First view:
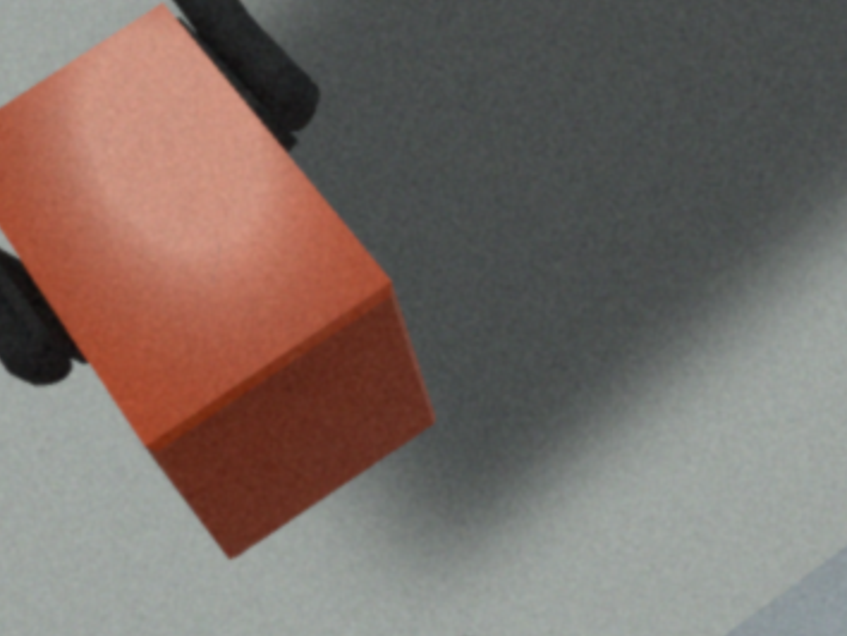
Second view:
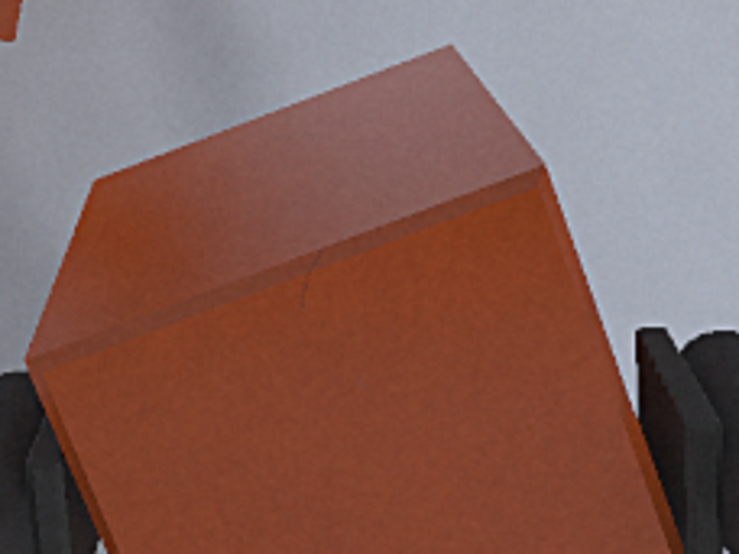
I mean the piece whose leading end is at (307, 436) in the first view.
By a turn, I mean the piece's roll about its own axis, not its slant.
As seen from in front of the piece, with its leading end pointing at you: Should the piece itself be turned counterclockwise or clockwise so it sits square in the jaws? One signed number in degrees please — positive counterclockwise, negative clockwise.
+17
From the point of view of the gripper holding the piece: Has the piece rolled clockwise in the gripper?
no
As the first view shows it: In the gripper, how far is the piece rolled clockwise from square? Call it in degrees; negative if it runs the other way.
+17
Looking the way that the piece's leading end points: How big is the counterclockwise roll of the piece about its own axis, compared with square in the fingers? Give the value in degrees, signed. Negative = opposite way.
+17
